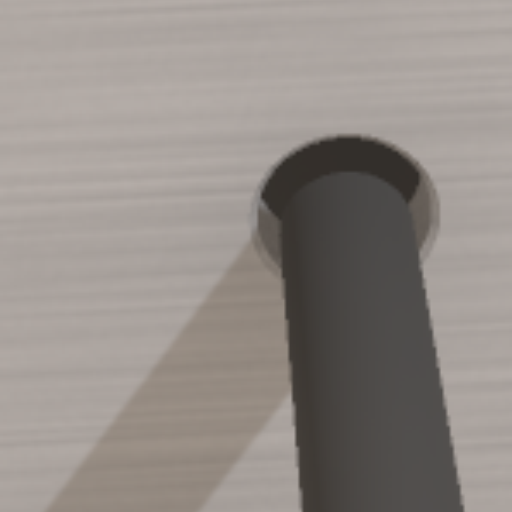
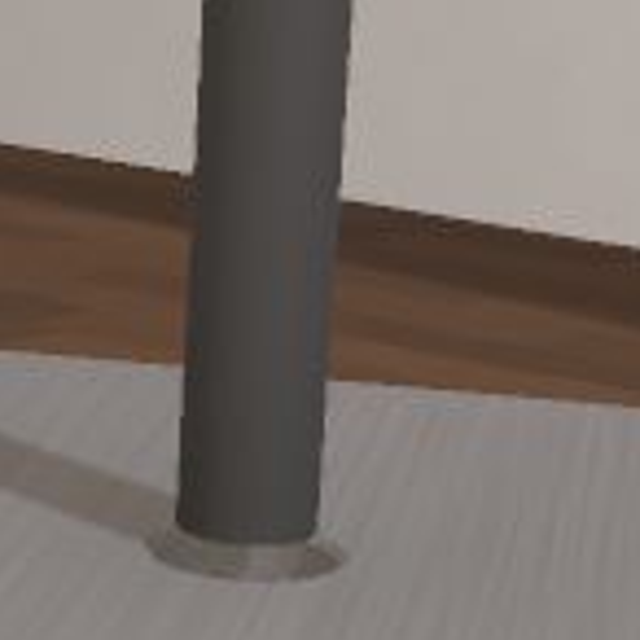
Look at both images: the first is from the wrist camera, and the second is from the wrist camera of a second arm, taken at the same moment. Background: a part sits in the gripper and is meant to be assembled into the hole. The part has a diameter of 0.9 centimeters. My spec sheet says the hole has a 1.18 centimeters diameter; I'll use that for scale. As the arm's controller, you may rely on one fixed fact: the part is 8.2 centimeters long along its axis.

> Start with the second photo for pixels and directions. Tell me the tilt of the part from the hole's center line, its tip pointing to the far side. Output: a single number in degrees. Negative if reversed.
0
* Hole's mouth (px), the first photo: [345, 218]
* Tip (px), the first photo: [346, 231]
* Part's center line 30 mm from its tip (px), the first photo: [380, 493]
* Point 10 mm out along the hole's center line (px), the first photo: [354, 295]
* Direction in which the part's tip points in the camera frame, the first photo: [-0.05, -0.43, 0.90]
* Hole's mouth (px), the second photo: [244, 549]
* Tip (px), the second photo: [246, 524]
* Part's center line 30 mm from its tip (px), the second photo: [274, 56]
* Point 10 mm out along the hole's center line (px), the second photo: [253, 399]
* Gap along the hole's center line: 1.7 mm
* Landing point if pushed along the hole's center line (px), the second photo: [244, 549]
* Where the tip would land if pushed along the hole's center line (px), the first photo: [345, 218]
